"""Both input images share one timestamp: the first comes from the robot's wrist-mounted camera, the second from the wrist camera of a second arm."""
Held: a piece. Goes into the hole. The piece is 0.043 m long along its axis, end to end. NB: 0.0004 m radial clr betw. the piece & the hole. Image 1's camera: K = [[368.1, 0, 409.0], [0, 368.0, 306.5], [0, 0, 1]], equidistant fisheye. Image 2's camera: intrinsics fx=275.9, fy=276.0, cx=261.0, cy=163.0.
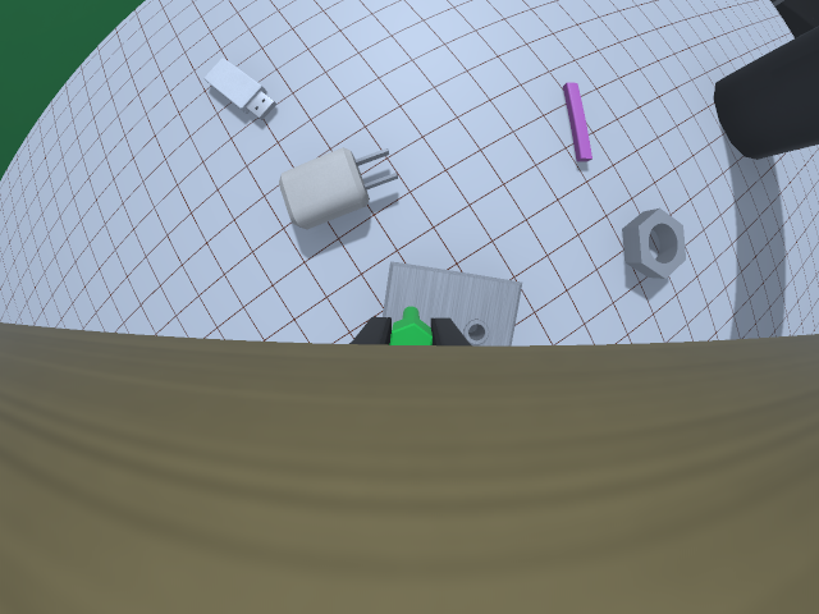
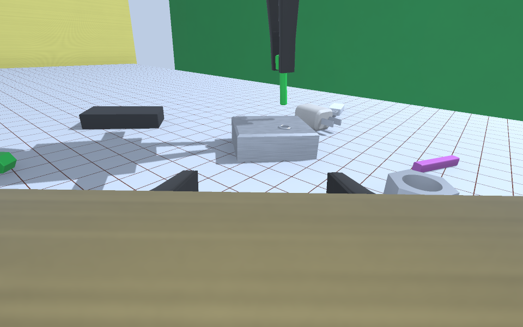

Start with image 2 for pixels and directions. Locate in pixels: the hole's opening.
(284, 126)
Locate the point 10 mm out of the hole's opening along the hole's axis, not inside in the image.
(285, 114)
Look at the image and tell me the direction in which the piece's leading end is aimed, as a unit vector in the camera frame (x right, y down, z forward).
[0.04, 0.90, 0.44]
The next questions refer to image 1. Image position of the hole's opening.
(476, 332)
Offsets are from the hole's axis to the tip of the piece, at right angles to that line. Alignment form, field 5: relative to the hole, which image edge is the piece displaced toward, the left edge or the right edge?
Left edge
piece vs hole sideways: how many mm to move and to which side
28.3 mm, right
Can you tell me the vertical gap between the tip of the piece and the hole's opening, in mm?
12.1
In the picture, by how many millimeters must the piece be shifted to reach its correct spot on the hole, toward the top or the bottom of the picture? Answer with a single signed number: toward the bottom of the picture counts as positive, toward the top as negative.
+9.7 mm
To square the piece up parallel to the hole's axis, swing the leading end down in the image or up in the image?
down
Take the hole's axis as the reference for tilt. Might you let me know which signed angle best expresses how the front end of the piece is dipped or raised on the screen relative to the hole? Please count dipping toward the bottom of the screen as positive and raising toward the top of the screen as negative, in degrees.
-5.0°
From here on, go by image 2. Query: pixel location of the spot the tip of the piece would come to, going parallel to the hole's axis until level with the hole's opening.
(282, 117)
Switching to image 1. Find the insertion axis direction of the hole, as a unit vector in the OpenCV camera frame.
[0.02, -0.11, 0.99]
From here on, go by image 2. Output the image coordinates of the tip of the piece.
(283, 104)
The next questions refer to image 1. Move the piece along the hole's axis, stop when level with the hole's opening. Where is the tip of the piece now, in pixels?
(411, 310)
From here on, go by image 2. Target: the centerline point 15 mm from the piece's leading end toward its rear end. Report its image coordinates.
(283, 87)
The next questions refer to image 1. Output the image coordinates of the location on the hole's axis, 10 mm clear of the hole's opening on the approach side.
(480, 336)
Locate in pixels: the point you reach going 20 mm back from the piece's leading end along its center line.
(410, 326)
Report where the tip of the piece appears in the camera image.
(411, 313)
